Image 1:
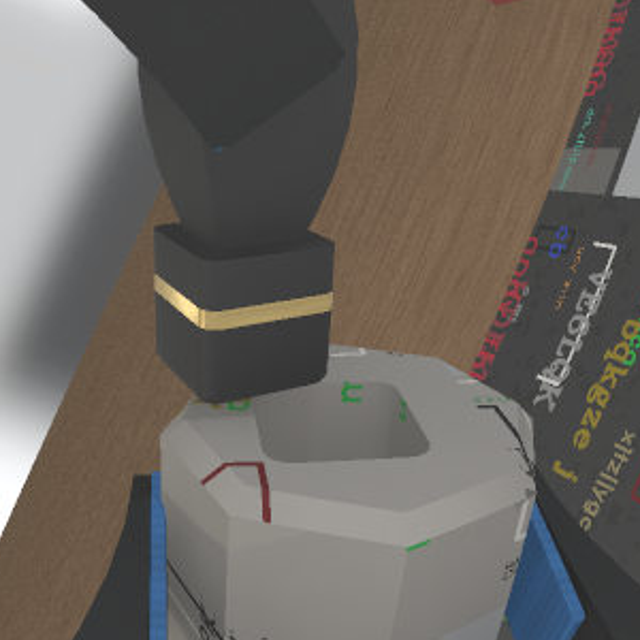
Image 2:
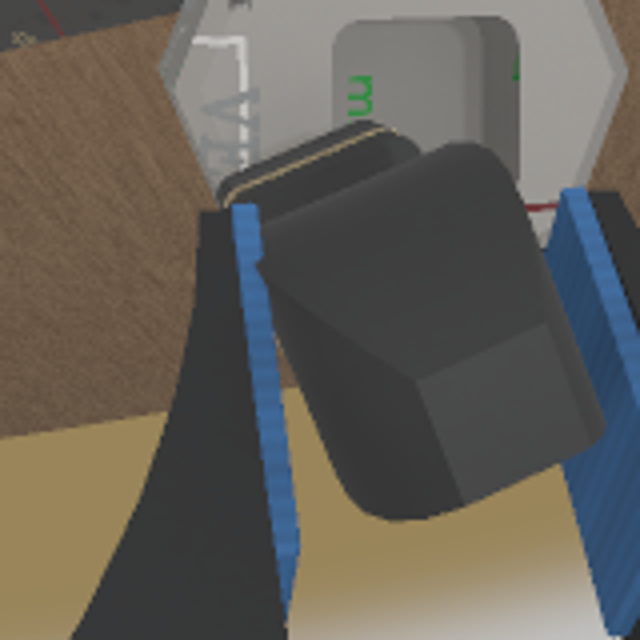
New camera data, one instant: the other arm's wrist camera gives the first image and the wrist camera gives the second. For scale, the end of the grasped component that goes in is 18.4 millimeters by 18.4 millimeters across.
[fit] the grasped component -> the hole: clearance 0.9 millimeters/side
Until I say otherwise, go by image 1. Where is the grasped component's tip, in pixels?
(239, 367)

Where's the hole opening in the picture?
(336, 418)

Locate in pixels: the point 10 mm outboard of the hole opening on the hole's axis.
(342, 344)

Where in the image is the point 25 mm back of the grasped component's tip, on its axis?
(242, 184)

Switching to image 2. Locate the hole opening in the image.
(427, 114)

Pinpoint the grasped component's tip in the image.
(325, 227)

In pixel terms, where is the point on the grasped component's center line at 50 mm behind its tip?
(437, 344)

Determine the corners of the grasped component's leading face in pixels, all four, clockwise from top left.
(214, 184), (371, 117), (431, 268), (277, 335)

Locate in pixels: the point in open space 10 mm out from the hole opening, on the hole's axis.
(450, 123)

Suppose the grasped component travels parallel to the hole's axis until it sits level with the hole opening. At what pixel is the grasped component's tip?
(321, 224)

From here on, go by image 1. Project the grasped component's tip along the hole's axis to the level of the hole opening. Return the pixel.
(238, 381)

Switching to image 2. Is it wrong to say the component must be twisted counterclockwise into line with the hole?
Yes

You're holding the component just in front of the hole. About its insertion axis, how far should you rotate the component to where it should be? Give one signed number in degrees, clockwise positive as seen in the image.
+21°

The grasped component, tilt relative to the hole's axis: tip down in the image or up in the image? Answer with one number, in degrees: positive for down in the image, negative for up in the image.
0

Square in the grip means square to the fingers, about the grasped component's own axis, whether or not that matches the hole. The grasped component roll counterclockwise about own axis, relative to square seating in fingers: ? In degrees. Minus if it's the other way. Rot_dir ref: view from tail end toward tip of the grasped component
+21

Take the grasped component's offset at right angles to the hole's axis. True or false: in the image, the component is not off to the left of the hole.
False

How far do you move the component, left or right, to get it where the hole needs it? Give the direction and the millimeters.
11 mm right

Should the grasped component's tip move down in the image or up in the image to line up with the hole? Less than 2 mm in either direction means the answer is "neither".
Up
